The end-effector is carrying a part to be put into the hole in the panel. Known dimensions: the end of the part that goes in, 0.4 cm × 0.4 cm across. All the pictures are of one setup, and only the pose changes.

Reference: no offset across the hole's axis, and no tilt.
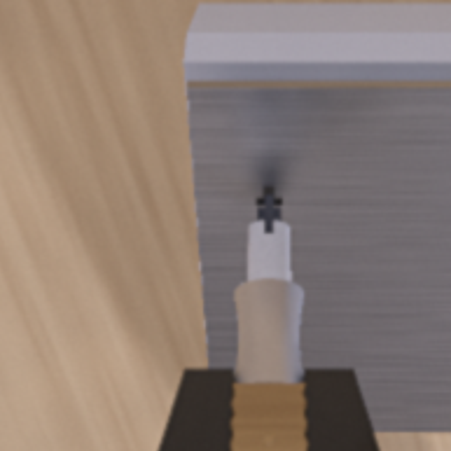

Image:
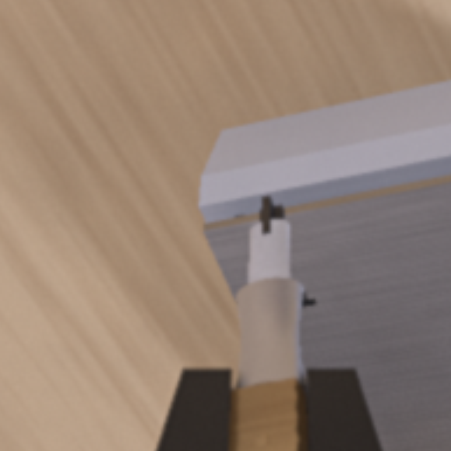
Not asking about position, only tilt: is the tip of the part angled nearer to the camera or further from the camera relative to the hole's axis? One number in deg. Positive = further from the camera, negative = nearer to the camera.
0

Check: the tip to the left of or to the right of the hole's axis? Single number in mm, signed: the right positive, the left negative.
-5.4
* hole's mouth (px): (302, 299)
